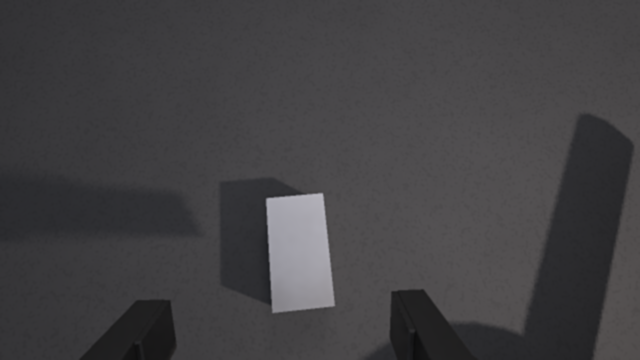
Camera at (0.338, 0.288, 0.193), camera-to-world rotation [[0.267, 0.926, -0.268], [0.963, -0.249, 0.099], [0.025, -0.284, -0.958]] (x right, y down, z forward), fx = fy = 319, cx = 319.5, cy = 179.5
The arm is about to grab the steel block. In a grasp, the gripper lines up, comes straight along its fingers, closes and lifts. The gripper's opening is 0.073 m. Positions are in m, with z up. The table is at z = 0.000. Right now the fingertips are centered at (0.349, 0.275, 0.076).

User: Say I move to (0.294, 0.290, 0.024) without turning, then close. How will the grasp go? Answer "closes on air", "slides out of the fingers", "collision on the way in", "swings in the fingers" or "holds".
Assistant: holds
